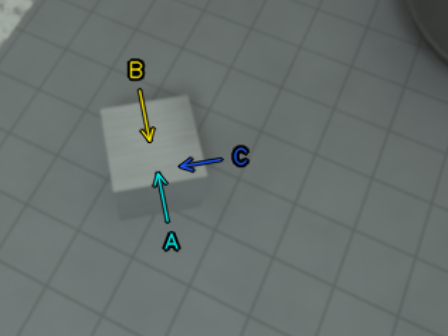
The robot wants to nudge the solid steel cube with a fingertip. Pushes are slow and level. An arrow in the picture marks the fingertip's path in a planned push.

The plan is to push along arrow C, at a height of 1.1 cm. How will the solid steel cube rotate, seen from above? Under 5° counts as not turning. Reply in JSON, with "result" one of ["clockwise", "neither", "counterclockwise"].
{"result": "neither"}
